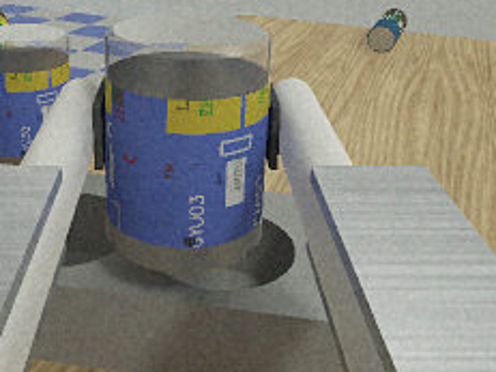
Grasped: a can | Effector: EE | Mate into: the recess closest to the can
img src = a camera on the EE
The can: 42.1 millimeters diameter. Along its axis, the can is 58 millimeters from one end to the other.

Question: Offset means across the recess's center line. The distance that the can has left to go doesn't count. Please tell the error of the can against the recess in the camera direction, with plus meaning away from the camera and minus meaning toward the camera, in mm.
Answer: -9.2 mm
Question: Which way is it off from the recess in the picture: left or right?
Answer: Left
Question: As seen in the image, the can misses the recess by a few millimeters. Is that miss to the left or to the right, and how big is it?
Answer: To the left, 10.6 mm
